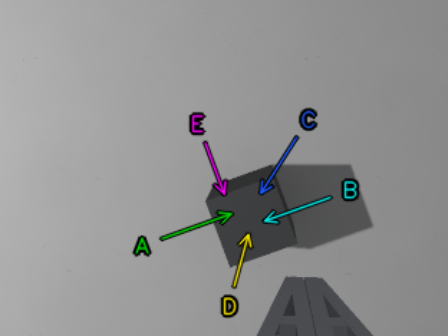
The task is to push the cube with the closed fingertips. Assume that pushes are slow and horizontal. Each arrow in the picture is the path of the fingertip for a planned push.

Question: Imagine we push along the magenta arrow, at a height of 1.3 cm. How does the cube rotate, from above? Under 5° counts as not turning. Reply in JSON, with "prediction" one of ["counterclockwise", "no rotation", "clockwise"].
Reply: {"prediction": "counterclockwise"}

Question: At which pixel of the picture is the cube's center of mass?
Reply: (252, 212)

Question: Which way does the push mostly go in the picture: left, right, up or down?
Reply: down

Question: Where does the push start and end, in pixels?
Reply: From (205, 142) to (224, 193)
